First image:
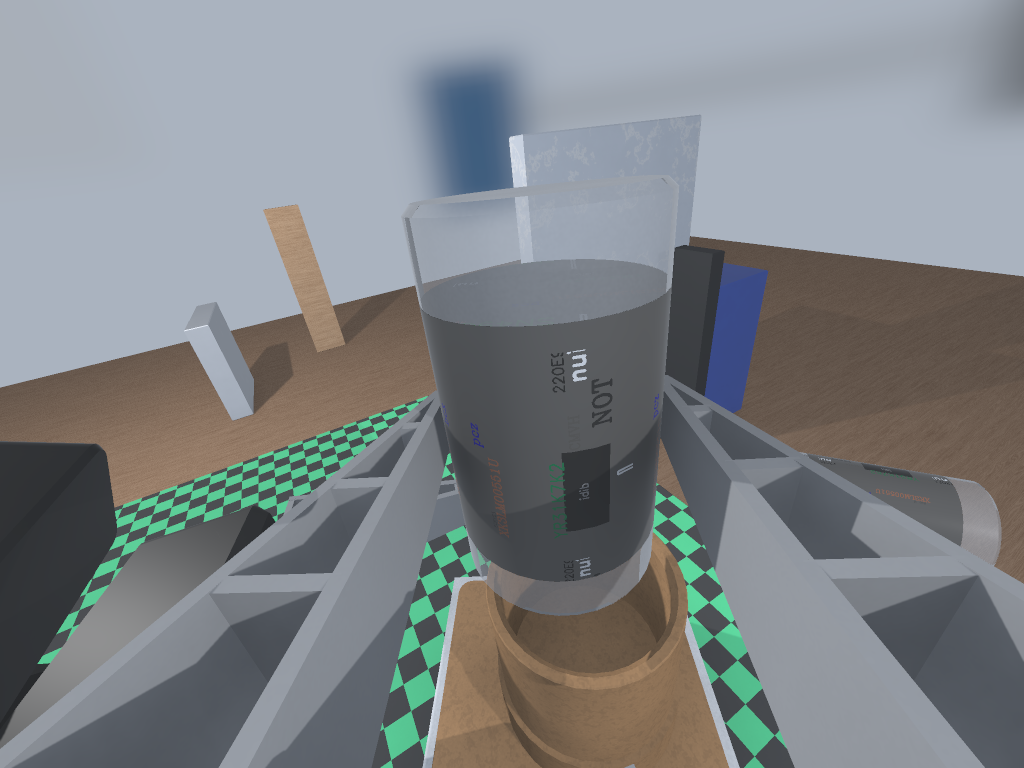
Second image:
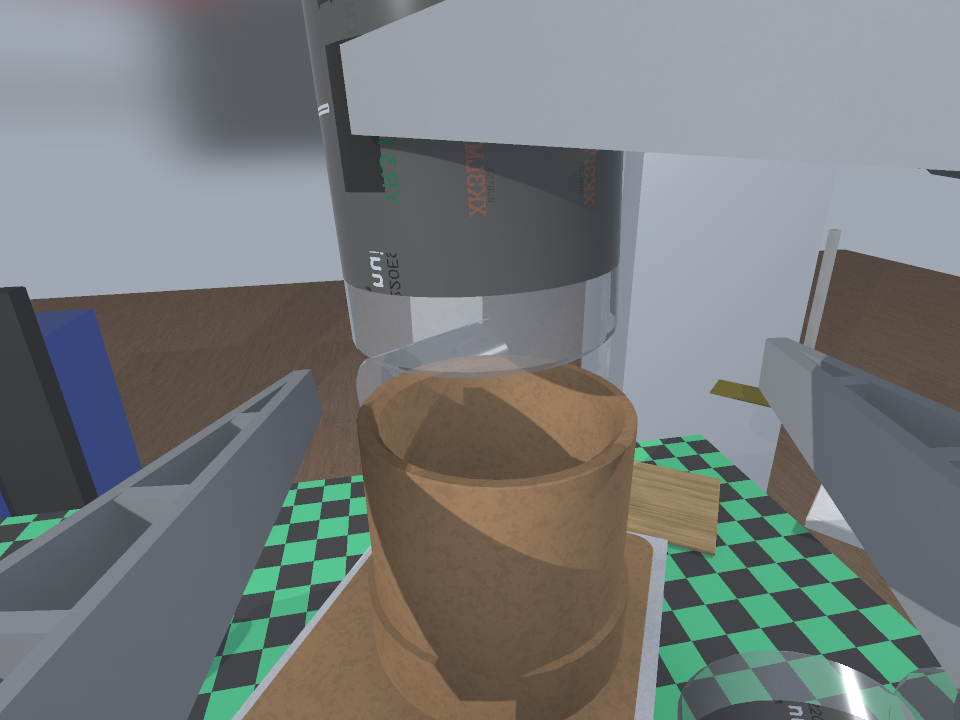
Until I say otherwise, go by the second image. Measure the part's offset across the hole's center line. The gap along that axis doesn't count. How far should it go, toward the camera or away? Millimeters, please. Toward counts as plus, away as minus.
-6.7 mm
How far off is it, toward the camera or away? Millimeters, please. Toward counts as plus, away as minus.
+6.7 mm
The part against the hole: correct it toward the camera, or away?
away
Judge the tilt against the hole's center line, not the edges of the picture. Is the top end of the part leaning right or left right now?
Left
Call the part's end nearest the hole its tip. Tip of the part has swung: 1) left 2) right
2
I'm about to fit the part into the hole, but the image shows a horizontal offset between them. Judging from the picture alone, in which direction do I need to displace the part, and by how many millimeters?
Right, 2.5 mm.
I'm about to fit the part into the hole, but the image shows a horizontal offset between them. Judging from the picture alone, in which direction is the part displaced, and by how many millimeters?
Left, 2.5 mm.
